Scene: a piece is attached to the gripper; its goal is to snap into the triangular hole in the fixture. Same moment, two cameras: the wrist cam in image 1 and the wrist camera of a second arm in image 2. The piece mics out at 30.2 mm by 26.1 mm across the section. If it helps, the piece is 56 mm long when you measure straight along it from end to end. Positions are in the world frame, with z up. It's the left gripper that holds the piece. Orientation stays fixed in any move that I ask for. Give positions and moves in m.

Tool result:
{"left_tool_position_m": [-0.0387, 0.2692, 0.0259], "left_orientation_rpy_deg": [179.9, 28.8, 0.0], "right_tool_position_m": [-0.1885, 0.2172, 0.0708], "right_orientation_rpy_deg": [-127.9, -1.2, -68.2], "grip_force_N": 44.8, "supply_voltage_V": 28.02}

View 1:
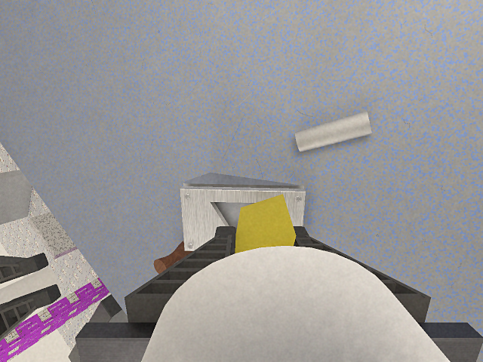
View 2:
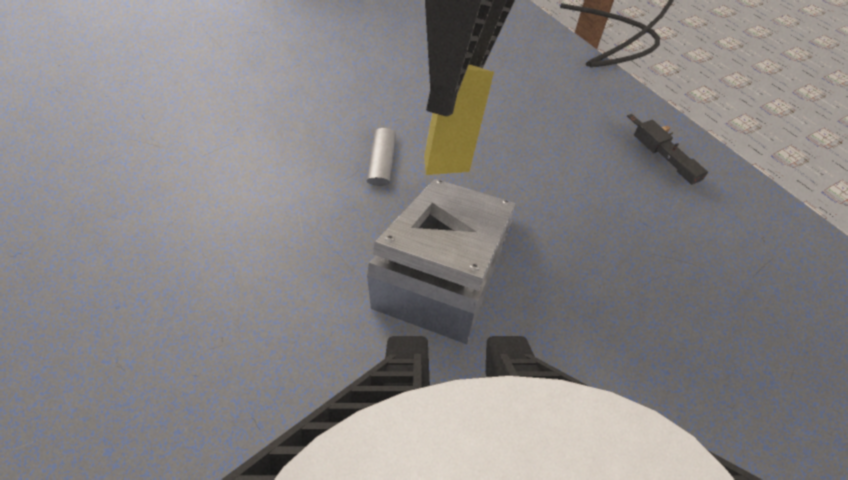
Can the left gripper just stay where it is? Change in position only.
[0.0000, 0.0000, 0.0000]
